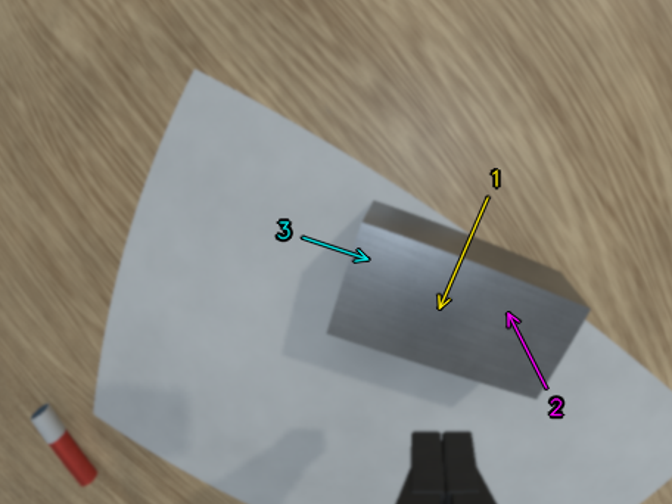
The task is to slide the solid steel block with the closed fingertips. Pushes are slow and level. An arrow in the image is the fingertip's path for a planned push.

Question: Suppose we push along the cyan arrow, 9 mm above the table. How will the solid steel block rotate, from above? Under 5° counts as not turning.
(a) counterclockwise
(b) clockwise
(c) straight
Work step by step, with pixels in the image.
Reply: The push goes from (302, 237) to (367, 259).
In the image, it goes mostly right.
The center of mass is at (456, 298). Projected to the push's height, it's at (454, 288).
The push's line passes through the center of mass.
Pushing right, through the center of mass, slides it with almost no turn.
Answer: c
